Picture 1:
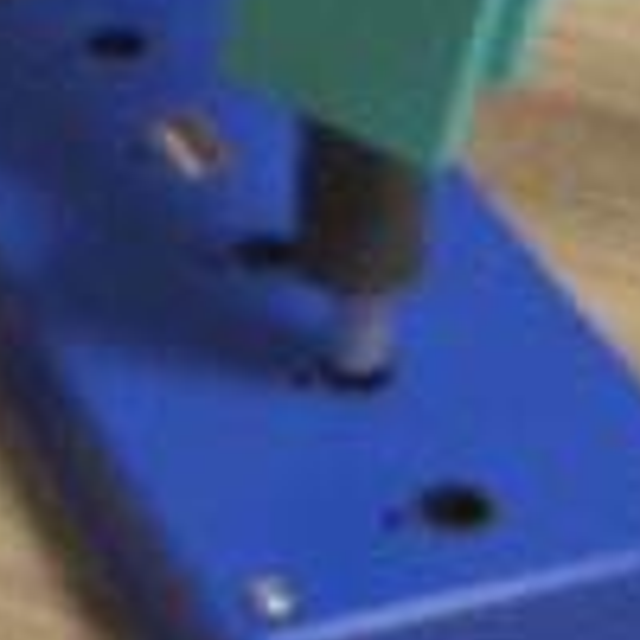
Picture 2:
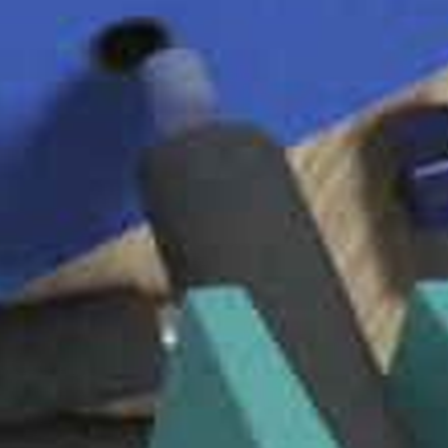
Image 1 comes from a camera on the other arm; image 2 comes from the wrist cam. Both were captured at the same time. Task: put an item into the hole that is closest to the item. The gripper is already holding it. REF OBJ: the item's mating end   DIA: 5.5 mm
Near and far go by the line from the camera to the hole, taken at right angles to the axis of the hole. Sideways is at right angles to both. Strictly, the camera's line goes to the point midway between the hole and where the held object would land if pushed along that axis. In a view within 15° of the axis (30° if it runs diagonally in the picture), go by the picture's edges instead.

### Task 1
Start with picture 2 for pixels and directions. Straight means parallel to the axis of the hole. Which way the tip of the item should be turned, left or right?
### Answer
It should be turned to the left.
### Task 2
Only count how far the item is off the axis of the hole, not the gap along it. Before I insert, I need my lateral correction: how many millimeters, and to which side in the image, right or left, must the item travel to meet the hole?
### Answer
2.3 mm, left
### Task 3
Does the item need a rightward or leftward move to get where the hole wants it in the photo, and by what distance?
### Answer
Leftward, 2.3 mm
